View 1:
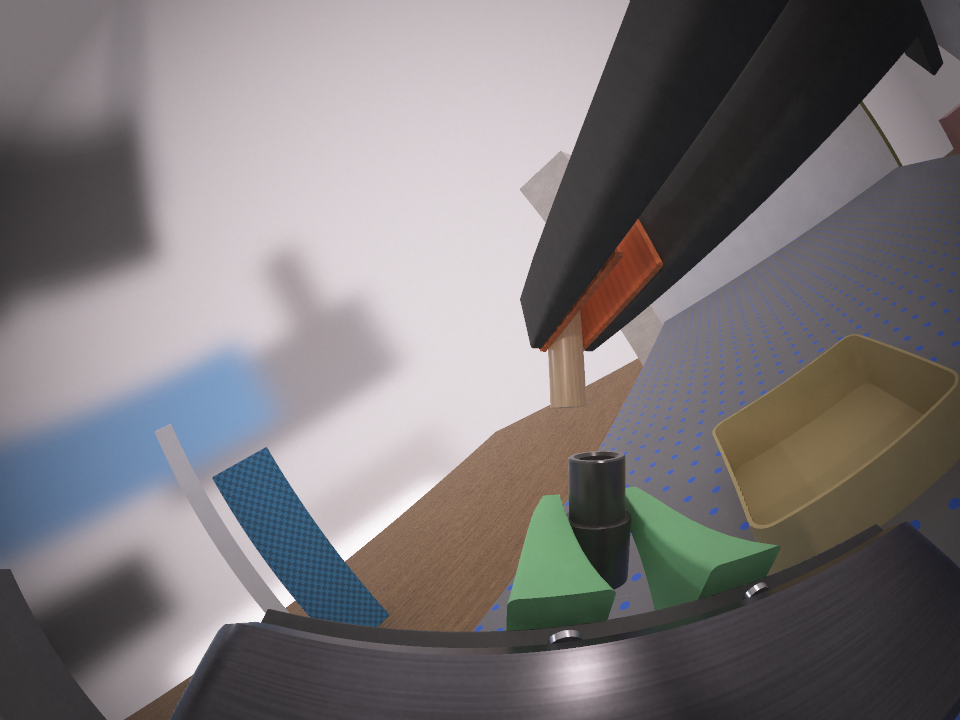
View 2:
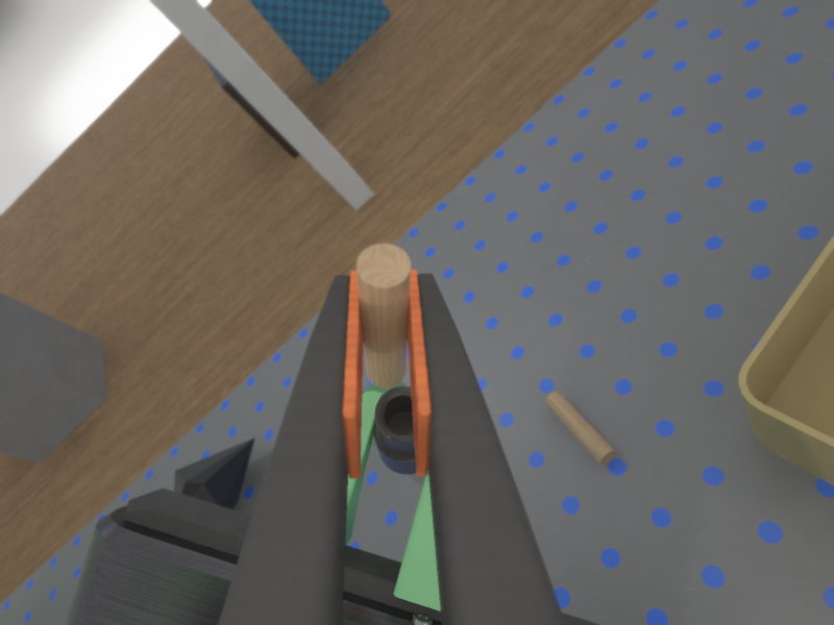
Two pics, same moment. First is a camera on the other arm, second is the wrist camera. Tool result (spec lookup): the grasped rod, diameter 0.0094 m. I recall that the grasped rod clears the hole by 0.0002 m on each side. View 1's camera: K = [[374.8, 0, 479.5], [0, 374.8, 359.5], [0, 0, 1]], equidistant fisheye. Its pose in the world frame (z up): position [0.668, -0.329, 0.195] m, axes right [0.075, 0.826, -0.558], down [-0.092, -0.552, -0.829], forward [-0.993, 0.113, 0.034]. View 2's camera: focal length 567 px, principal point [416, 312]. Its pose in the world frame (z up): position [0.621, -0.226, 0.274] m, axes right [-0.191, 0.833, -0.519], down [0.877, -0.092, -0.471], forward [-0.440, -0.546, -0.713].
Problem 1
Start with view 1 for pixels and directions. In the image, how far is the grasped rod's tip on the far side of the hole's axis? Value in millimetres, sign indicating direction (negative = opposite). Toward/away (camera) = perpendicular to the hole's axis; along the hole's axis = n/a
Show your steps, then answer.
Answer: View 1: leading end at [568, 407], hole at [596, 455]
View 2: leading end at [386, 369], hole at [403, 412]
Let g be the gap along the axis, d the offset away from view 1's camera, and s the offset to the right in view 1
s ≈ -6.7 mm
In view 1 it looks 12.7 mm out along the axis: 0.98 g + 0.18 d + 0.01 s = 12.7
In view 2 it looks 10.5 mm out along the axis: 0.29 g + 0.76 d - 0.59 s = 10.5
Solving: g = 12.3 mm, d = 3.9 mm
Final answer: +3.9
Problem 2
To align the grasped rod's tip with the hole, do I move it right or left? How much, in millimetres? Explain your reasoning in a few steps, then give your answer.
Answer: Leading end at [568, 407], hole at [596, 455]
Gap along the axis ≈ 12.2 mm
Pushed straight in, it lands at [570, 454]
Its miss has a component of 26.3 px left
Scale that way ≈ 3.93 px/mm
Offset = 26.3 / 3.93 = 6.7 mm
Final answer: Right, 6.7 mm
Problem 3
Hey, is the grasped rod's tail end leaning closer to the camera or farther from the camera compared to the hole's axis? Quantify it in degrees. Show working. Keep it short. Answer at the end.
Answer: If it were straight, the grasped rod would be seen about 87° from end-on
It's seen about 92° from end-on
Its tail end leans 92 - 87 = 5° farther from the camera, so its leading end points closer to the camera
Final answer: Farther, 5°
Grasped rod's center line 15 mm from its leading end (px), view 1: [565, 349]
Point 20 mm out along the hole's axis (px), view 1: [593, 374]
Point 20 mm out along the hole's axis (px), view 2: [400, 386]
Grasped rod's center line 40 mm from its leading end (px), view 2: [383, 273]
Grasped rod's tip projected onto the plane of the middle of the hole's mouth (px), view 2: [389, 386]
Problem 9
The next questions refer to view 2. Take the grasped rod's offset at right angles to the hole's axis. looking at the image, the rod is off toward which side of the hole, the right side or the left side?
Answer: the left side
